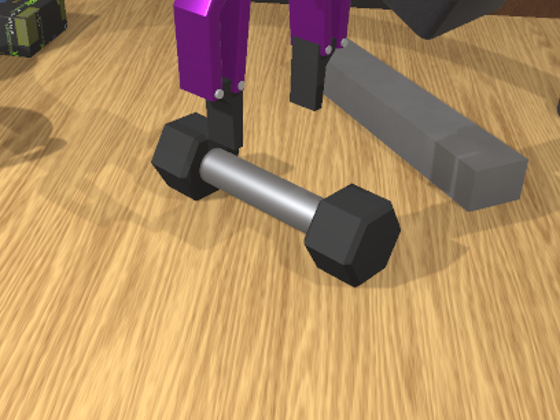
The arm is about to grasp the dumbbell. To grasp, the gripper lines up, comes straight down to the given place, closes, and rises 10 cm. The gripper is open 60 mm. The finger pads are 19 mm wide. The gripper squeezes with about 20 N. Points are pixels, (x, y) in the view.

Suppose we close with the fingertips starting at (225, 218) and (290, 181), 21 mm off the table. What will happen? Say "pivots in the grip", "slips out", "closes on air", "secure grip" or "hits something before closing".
secure grip
